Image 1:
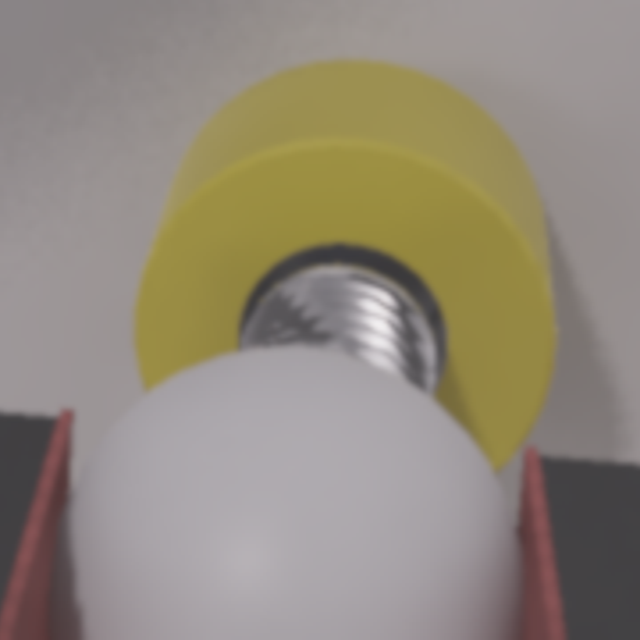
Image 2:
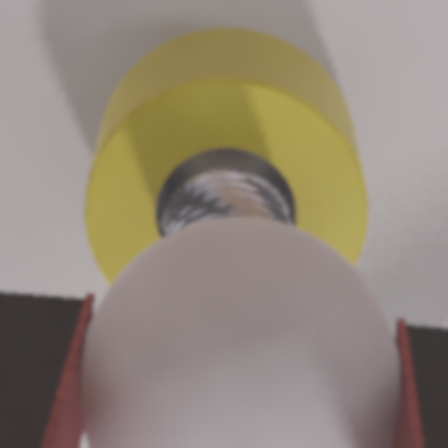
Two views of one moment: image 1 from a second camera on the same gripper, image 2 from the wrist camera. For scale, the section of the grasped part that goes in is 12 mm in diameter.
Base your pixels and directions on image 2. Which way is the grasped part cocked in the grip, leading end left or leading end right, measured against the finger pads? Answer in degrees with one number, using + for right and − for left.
-5
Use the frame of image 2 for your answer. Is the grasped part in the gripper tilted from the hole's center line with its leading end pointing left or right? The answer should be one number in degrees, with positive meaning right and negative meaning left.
-3
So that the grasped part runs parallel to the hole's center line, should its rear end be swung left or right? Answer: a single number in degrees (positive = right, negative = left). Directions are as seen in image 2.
-3
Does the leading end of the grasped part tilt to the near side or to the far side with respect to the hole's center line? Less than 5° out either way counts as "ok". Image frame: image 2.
ok
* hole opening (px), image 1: (342,341)
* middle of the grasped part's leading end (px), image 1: (340,351)
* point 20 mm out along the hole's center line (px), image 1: (323,510)
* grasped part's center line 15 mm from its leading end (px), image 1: (312,477)
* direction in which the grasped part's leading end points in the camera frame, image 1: [0.12, -0.21, 0.97]
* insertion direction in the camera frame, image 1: [0.08, -0.21, 0.98]
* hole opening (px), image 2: (226,214)
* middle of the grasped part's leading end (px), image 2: (225,226)
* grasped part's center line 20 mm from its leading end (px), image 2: (236,338)
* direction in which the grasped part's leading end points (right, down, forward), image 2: [-0.05, -0.20, 0.98]
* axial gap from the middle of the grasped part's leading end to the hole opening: 2 mm
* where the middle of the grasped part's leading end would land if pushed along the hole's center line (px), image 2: (226,217)
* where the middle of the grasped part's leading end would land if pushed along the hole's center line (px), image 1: (342,337)
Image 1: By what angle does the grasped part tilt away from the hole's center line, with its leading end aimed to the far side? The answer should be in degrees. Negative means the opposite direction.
0
